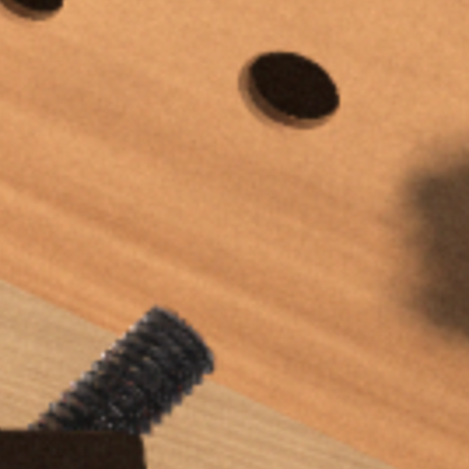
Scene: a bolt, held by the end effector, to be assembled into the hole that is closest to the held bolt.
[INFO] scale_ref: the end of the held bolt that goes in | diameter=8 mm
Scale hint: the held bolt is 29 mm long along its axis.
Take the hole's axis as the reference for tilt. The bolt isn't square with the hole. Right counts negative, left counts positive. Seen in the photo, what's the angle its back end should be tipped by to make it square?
-15°

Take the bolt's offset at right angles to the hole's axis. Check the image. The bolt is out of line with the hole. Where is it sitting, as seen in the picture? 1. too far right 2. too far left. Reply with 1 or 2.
1

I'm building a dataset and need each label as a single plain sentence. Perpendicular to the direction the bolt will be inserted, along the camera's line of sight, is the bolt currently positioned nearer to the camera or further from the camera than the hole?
It is positioned further from the camera.

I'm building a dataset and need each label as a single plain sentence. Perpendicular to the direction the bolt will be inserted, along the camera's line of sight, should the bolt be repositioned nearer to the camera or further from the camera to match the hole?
It should be repositioned nearer to the camera.

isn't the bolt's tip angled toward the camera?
yes

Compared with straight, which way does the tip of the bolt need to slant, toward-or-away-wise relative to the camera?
Away from the camera

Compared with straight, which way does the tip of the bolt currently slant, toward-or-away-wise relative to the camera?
Toward the camera
